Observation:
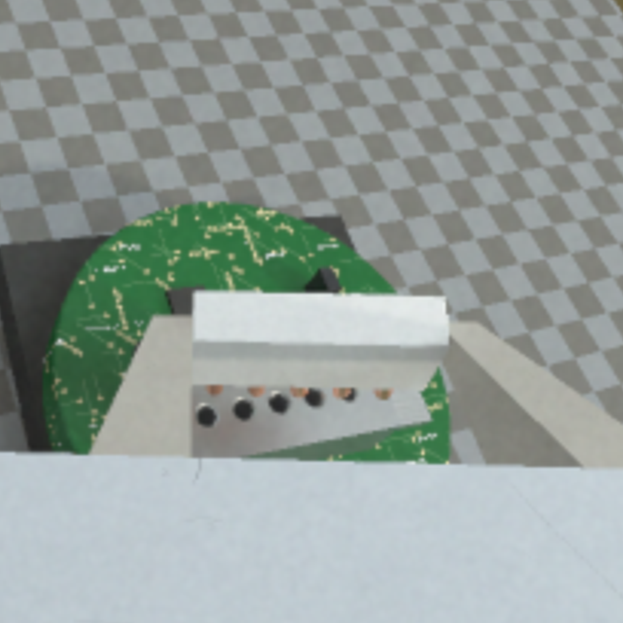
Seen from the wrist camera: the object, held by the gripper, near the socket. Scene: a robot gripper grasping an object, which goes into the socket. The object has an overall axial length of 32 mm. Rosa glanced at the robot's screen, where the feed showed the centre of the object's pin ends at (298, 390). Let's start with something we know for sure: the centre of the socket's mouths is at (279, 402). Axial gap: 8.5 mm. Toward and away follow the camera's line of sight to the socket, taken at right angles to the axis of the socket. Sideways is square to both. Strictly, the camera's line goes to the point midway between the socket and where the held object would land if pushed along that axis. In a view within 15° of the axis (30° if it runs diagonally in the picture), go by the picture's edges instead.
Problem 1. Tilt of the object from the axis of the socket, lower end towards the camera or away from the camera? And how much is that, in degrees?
Away, 15°
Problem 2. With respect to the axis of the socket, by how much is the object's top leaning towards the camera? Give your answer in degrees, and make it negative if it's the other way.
15
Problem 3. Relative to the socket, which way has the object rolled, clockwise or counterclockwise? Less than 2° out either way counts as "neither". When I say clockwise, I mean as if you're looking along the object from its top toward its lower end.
Clockwise
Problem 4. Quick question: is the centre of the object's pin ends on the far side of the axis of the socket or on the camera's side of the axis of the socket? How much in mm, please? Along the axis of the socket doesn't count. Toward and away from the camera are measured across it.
Camera's side, 1 mm
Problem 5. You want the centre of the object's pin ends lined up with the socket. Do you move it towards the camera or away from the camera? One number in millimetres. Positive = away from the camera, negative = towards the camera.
1
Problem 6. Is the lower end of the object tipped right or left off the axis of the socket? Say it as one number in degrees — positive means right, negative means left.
10
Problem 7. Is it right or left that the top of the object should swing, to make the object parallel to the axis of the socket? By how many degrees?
Right, 10°
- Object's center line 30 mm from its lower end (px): (318, 322)
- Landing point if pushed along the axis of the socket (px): (281, 407)
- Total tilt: 18°
